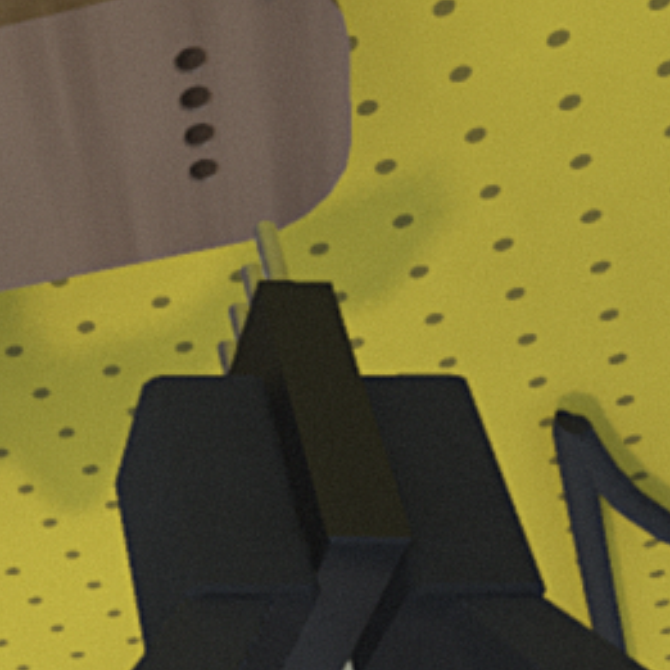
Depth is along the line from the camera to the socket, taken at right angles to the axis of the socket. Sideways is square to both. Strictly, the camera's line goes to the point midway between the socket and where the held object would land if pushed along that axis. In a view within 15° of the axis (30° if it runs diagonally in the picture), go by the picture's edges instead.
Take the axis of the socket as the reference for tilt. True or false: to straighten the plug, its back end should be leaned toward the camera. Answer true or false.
false

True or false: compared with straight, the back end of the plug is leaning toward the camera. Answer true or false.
true

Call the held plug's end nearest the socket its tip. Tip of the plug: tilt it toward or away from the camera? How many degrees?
Toward, 2°

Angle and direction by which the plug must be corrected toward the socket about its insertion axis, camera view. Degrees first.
17° counterclockwise
